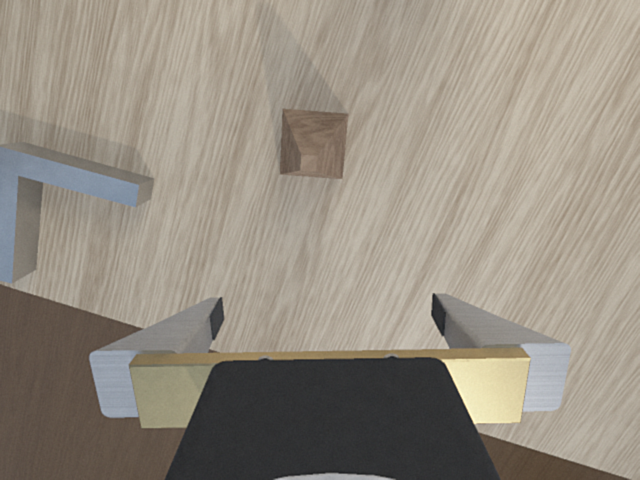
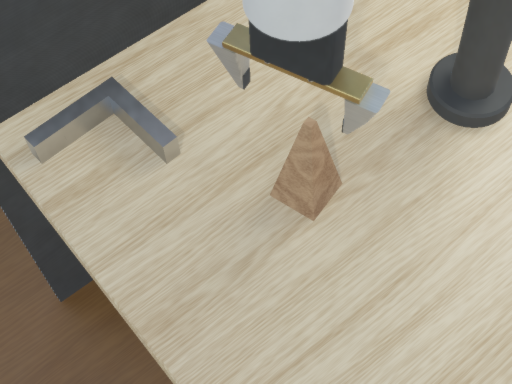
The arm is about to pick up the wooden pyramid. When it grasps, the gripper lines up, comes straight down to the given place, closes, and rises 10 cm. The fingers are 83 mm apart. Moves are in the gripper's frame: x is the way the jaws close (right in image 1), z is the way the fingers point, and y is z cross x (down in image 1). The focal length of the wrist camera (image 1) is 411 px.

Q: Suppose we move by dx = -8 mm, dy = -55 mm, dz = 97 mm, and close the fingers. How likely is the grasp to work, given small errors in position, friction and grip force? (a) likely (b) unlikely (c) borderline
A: c

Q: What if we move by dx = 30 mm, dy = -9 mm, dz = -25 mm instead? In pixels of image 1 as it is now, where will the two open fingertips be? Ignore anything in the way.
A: (292, 318) and (541, 313)

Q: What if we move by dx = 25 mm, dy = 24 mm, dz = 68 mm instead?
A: (298, 289) and (443, 286)

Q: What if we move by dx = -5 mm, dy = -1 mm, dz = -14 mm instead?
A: (199, 323) and (426, 319)

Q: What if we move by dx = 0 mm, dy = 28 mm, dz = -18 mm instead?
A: (219, 396) and (438, 392)

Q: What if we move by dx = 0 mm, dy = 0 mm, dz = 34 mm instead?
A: (239, 275) and (413, 271)

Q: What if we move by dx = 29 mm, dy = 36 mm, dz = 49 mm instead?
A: (304, 324) and (458, 321)
